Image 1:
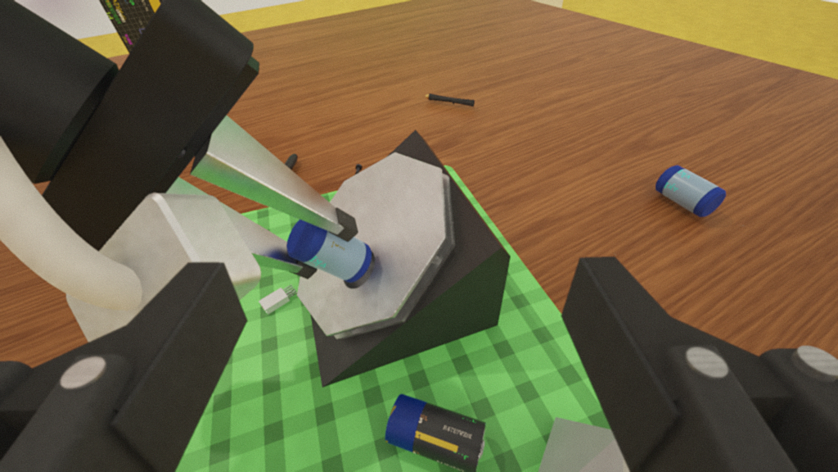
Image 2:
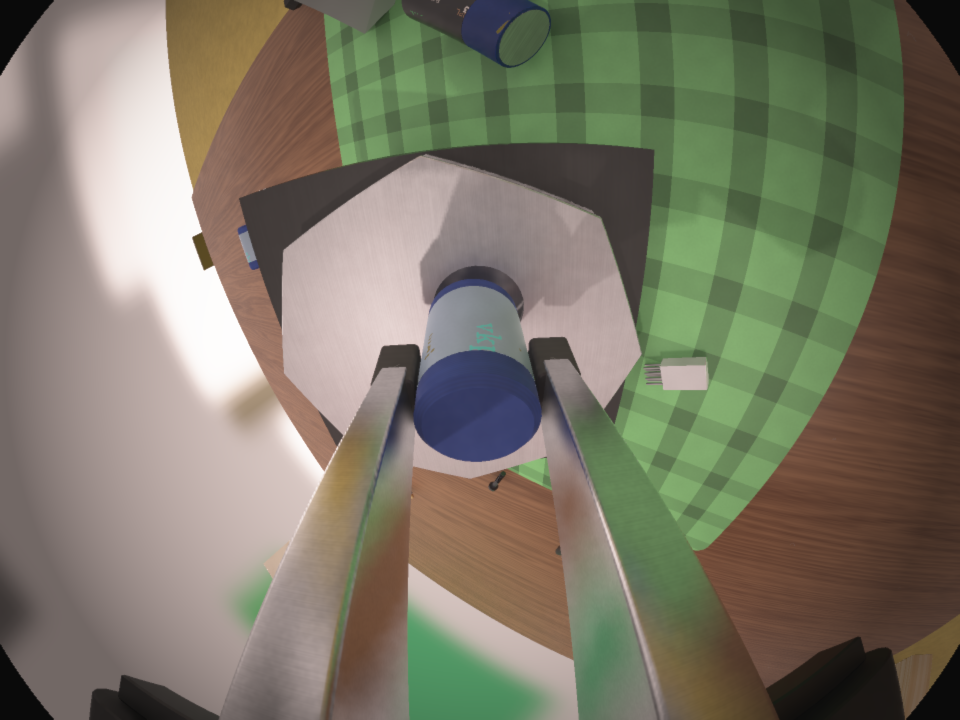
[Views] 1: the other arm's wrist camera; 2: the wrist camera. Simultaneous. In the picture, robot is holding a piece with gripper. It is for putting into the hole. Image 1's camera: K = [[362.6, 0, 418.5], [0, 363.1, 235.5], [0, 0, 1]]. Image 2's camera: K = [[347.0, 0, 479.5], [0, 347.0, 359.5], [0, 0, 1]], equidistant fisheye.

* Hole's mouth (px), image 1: (358, 268)
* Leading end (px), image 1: (358, 263)
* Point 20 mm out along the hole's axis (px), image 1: (336, 256)
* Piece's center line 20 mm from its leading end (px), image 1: (335, 252)
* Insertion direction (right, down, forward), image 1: [0.58, 0.43, 0.69]
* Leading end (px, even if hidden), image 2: (472, 316)
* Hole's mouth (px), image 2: (478, 308)
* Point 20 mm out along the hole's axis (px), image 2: (477, 342)
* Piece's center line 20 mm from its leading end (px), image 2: (474, 352)
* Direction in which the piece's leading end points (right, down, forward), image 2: [-0.04, -0.61, 0.79]
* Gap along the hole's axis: 1 mm
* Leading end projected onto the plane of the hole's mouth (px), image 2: (473, 314)
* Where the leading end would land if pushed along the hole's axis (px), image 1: (359, 264)
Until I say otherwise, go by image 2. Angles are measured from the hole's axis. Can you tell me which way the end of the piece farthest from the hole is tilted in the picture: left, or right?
Right
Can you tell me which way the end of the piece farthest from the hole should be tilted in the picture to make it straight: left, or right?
Left
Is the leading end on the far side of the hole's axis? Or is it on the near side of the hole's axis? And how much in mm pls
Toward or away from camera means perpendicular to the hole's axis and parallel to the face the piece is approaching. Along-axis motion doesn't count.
2 mm to the far side
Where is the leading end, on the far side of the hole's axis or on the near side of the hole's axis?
Far side
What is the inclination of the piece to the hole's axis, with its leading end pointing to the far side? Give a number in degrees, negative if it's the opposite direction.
-1.5
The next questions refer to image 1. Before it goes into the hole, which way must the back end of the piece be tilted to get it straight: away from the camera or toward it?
The back end must be tilted 3.3° toward the camera.
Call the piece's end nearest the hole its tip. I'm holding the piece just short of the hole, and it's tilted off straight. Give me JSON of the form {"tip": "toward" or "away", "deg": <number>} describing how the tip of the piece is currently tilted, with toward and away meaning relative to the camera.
{"tip": "toward", "deg": 3.3}
